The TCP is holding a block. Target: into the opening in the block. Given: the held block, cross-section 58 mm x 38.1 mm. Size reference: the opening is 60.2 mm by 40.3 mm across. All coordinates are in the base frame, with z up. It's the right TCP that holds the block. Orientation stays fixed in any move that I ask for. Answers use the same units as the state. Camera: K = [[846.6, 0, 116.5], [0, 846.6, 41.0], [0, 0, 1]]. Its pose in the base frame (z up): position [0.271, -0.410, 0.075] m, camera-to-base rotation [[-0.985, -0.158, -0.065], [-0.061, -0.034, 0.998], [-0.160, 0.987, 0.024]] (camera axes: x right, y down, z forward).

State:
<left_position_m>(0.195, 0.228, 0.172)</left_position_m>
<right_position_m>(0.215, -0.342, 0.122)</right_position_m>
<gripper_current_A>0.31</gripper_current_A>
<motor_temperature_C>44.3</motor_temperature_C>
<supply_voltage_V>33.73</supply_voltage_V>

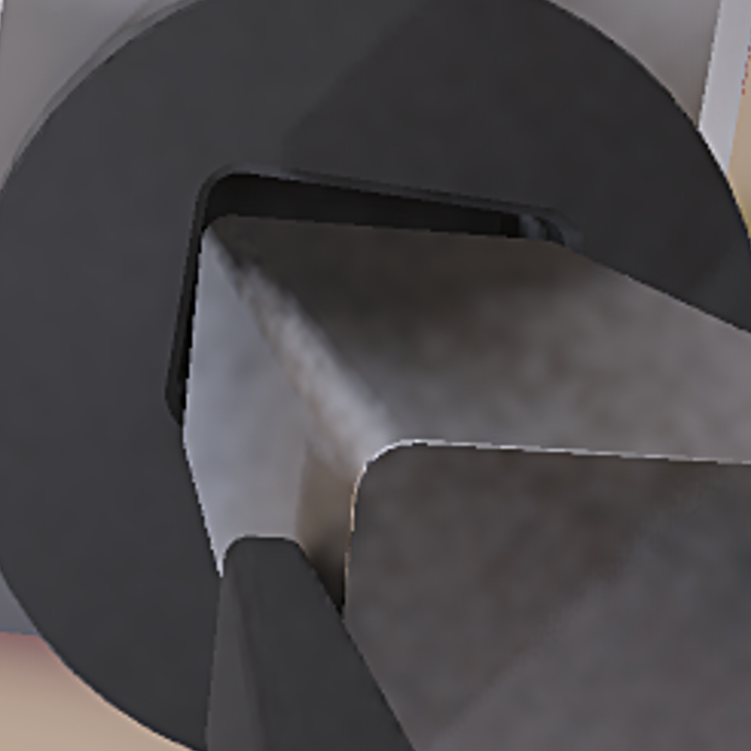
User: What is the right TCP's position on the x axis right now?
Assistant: 0.215 m
